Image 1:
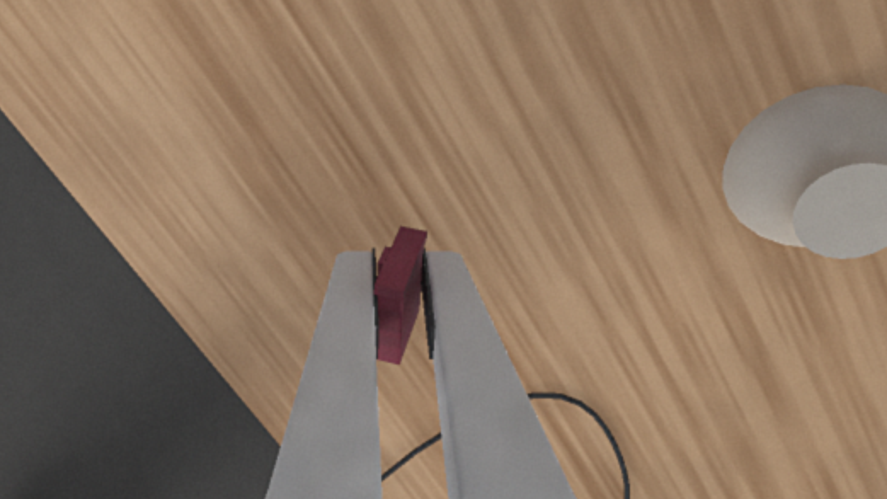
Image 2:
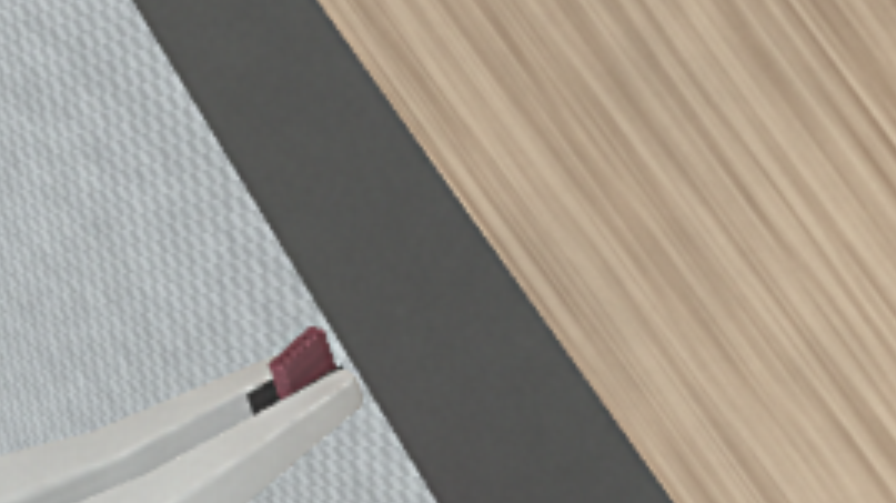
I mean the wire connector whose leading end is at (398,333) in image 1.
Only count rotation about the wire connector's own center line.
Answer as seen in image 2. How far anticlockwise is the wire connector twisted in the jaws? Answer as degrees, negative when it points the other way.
+18
